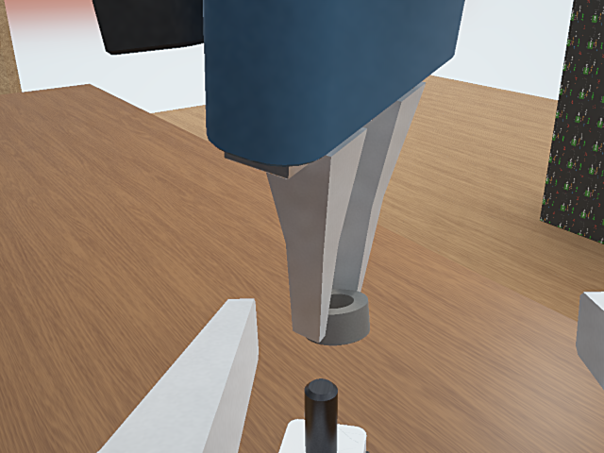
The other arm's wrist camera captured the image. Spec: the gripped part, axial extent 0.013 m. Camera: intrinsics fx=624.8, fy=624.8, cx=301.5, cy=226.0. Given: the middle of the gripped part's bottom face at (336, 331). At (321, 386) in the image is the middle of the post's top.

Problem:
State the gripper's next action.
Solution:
Tilt the gripped part's top 4.7° to the right and 8.9° toward the viewer, pivoting on its bottom. Shift the gripped part 6.7 mm to the left and 1.9 mm away from the viewer. Then guide it straight on.
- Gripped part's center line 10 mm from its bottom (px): (335, 308)
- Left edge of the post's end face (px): (308, 386)
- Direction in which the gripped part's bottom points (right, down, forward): [0.09, 0.96, 0.26]
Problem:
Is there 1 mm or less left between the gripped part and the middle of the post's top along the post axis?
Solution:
No
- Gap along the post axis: 29.7 mm
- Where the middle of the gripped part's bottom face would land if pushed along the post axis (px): (336, 389)
